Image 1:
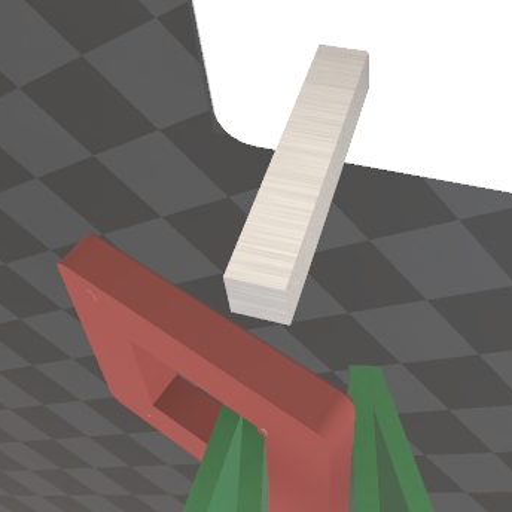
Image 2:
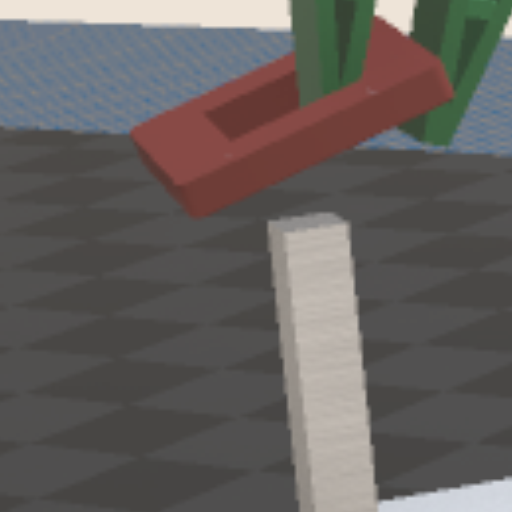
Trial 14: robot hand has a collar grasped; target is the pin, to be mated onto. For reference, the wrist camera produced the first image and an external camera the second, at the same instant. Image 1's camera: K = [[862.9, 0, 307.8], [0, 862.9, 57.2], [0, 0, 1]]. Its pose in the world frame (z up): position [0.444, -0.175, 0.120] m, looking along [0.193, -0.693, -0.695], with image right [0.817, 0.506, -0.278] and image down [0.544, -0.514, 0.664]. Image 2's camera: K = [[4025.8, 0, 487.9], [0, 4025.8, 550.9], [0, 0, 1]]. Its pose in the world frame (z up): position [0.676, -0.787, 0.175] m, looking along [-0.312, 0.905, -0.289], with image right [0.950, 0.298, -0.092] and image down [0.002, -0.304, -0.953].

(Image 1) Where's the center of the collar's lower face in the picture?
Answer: (225, 380)
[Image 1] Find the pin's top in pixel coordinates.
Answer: (257, 301)
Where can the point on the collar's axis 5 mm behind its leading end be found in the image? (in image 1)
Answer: (201, 413)
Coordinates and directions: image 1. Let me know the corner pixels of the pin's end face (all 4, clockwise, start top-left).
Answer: (223, 276), (285, 290), (290, 325), (230, 311)
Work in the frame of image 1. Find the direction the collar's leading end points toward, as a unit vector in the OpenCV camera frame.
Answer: [0.55, -0.60, 0.58]
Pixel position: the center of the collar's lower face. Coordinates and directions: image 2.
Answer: (295, 131)
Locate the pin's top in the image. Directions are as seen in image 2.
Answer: (307, 222)
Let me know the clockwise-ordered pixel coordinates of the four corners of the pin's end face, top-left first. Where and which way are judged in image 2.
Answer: (267, 221), (329, 211), (347, 223), (284, 233)
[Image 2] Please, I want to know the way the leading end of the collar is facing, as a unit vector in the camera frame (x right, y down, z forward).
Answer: [0.37, 0.85, 0.37]
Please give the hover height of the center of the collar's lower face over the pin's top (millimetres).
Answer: 13
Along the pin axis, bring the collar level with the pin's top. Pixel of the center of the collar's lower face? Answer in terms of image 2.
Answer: (305, 221)
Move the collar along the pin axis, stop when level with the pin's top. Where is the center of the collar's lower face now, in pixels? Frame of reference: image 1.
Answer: (256, 297)
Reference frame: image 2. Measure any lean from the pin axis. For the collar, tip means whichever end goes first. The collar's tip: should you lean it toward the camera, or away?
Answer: toward
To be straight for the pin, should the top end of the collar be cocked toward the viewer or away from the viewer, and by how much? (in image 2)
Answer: Away from the viewer, 5°
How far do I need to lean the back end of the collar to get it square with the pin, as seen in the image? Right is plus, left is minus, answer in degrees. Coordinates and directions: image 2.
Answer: 17°
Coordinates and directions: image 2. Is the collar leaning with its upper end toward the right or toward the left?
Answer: Its upper end is leaning toward the left.
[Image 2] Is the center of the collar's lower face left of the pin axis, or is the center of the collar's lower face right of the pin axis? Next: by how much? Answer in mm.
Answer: 0 mm
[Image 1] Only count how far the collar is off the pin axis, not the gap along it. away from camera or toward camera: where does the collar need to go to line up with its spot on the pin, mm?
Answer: away from camera, 1 mm
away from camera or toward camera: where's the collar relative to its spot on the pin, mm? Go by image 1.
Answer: toward camera, 1 mm
